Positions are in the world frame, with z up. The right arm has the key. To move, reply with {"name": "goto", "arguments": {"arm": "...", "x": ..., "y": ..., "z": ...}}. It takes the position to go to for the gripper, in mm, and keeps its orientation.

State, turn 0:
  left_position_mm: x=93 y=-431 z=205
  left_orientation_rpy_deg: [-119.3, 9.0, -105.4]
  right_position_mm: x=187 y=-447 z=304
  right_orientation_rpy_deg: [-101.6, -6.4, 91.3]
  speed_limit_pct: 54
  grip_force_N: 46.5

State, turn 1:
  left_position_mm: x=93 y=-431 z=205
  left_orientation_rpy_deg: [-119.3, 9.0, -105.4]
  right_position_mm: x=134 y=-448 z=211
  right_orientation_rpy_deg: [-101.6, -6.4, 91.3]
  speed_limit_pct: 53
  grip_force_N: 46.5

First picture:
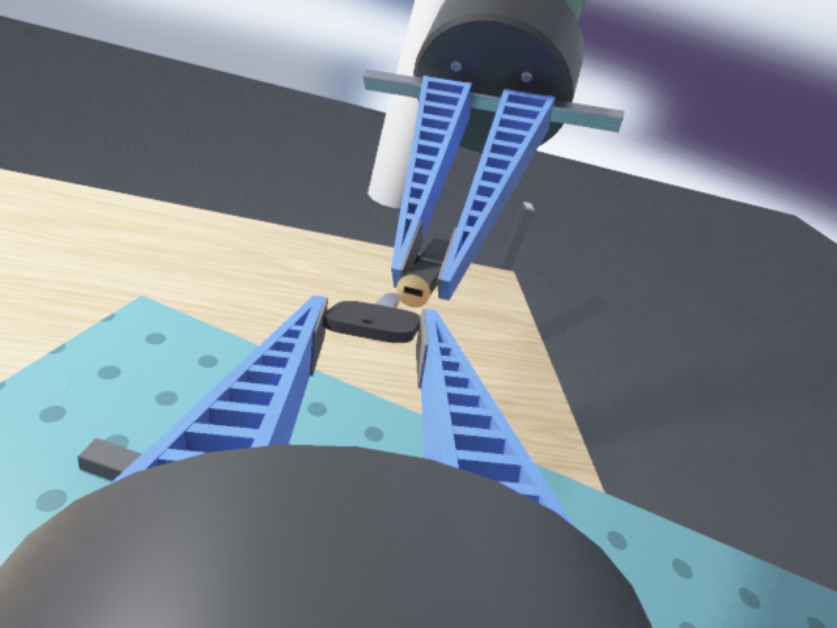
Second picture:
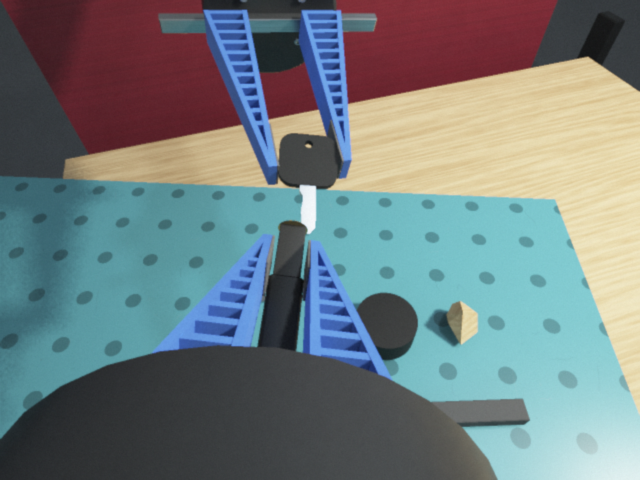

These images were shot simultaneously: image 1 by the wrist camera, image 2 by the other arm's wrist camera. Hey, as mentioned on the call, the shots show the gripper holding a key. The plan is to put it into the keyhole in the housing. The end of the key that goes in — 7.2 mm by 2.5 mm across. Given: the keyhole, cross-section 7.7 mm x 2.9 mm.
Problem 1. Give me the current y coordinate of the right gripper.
-448 mm
